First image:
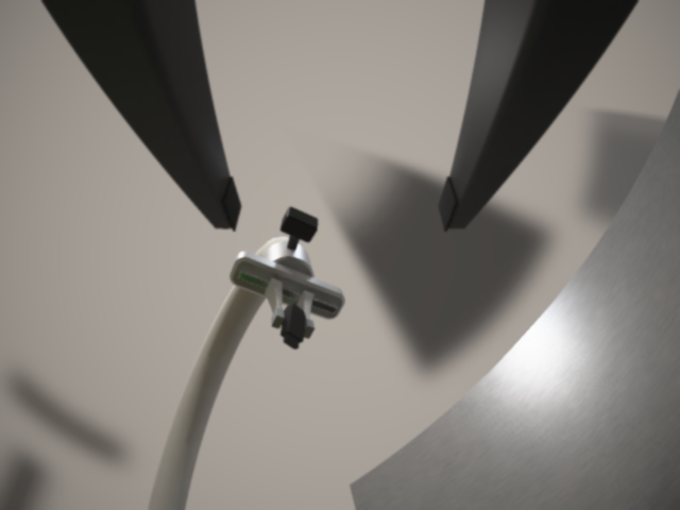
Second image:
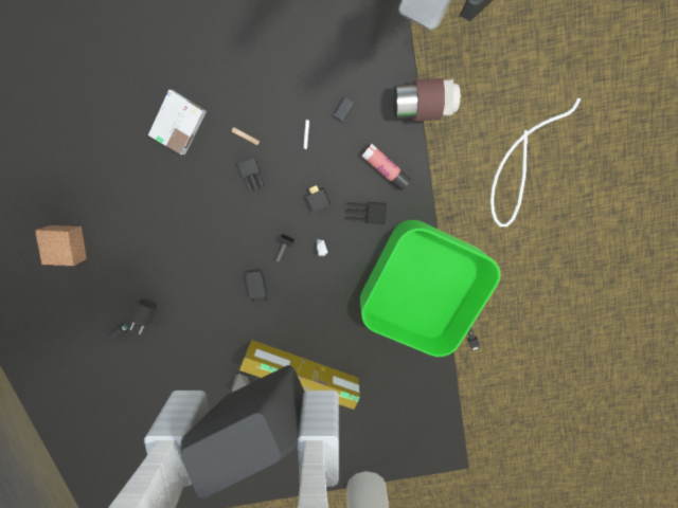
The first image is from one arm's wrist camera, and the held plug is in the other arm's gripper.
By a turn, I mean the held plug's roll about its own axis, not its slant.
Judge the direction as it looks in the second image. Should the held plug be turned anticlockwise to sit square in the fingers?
no
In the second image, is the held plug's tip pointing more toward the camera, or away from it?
away
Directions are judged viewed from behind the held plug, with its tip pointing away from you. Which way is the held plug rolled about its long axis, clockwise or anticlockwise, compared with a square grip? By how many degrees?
anticlockwise, 26 degrees
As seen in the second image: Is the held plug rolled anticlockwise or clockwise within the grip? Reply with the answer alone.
anticlockwise
